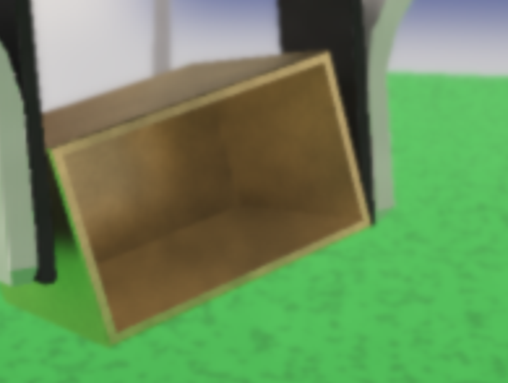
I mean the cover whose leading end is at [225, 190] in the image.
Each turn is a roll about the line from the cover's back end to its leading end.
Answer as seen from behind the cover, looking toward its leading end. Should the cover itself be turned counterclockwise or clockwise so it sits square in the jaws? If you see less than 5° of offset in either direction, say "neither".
Counterclockwise
